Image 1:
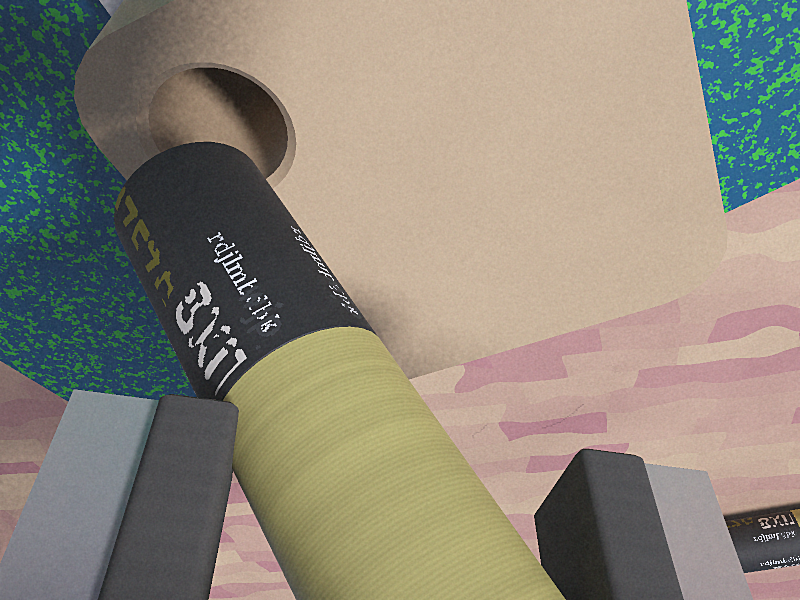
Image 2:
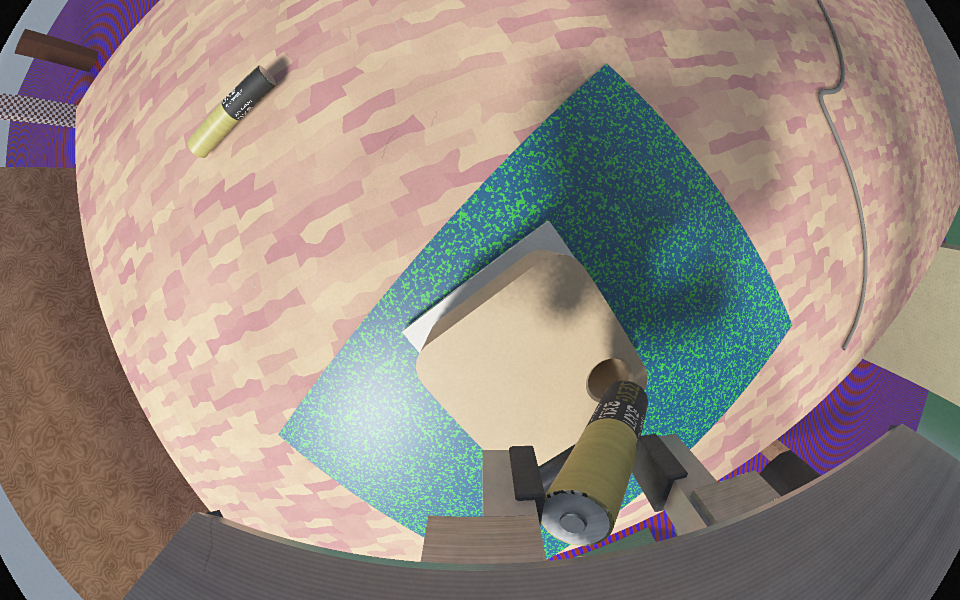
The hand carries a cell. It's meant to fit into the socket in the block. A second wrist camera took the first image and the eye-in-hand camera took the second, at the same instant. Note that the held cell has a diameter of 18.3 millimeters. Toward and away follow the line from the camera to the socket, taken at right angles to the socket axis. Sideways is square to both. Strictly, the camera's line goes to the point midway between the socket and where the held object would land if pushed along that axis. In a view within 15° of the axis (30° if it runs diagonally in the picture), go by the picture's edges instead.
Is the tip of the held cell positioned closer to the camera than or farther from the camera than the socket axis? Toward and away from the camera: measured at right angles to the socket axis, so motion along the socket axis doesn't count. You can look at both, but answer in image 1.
Closer
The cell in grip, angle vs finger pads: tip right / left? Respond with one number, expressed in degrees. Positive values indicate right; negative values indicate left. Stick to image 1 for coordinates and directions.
-32.0
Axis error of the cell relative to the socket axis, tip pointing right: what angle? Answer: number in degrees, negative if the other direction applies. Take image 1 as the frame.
-31.1
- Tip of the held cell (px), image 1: [191, 204]
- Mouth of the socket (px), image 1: [217, 137]
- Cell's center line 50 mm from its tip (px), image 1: [407, 565]
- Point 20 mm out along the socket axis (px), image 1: [186, 225]
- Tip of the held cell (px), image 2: [625, 402]
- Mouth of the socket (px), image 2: [609, 380]
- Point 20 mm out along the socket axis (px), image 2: [628, 402]
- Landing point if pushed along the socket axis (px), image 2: [609, 383]
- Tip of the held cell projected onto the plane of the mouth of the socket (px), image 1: [217, 129]
